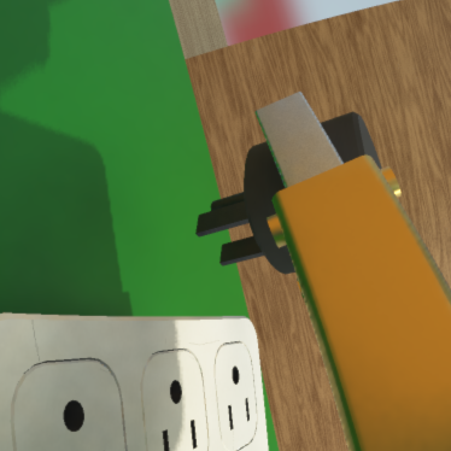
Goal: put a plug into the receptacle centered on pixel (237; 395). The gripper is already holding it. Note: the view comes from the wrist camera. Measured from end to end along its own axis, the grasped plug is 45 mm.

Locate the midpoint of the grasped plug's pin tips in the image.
x=211, y=226

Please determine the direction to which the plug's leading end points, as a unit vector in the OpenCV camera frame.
[-0.83, 0.28, 0.48]

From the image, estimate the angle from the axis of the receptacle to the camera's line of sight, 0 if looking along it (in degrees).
68°

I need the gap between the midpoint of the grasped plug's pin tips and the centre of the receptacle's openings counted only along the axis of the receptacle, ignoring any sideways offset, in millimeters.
3.3 mm

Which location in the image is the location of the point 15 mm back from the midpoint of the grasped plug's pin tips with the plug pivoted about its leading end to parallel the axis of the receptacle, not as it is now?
x=265, y=214

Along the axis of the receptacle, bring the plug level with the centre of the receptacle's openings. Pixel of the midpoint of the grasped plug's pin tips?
x=200, y=228

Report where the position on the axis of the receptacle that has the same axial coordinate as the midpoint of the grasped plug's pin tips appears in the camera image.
x=248, y=394

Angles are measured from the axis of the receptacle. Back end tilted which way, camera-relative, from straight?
Toward the camera.

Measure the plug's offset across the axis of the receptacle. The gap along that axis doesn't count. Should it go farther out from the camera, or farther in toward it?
Farther out from the camera, 10.7 mm.

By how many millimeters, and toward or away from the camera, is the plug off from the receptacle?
10.7 mm toward the camera.

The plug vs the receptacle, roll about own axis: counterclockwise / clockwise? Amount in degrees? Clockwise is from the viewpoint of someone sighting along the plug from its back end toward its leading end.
clockwise, 31°

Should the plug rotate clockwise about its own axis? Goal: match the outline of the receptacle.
no

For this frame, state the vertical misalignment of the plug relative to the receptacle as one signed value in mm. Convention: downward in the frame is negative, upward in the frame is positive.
+46.8 mm

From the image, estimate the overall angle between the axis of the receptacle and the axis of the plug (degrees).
4°

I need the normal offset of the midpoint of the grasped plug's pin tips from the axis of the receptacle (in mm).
48.0 mm
